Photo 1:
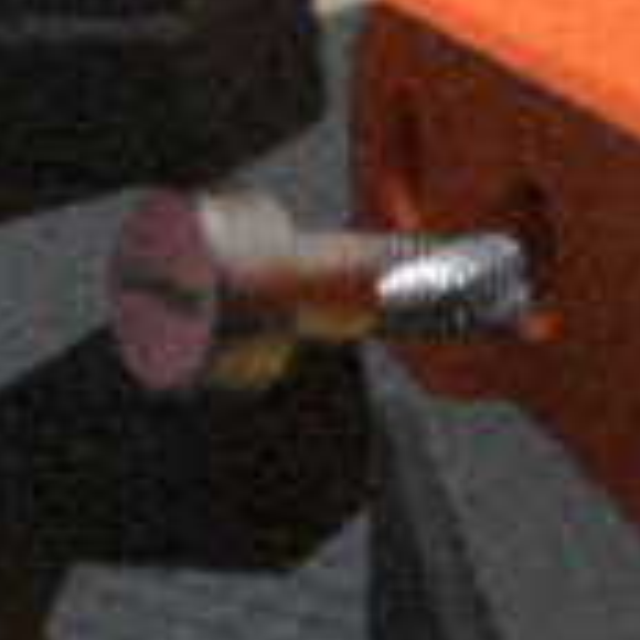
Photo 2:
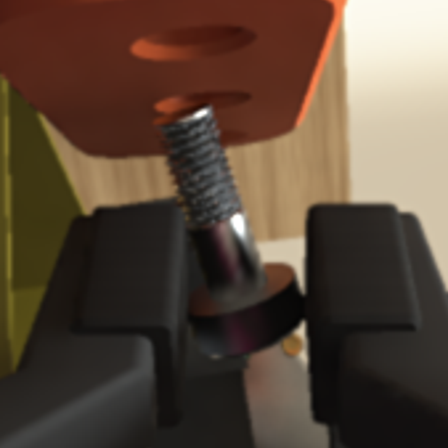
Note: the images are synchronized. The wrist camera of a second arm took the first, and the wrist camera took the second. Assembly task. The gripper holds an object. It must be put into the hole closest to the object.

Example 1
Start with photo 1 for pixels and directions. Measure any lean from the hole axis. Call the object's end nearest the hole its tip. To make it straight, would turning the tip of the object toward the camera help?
Yes

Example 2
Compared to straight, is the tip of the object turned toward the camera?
No

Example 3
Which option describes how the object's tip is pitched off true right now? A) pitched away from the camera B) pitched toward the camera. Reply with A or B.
A

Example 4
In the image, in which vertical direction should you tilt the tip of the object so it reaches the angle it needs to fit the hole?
Up

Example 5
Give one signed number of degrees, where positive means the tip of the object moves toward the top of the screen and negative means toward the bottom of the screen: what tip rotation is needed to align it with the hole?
4

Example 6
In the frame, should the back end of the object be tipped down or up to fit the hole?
down

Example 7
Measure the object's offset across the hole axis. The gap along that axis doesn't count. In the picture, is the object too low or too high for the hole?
It's too low in the picture.

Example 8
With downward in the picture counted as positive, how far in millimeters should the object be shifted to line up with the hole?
-1.4 mm

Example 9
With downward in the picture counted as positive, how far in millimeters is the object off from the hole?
+1.4 mm

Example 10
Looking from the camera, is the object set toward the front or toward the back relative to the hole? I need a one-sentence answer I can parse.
It is set toward the back.
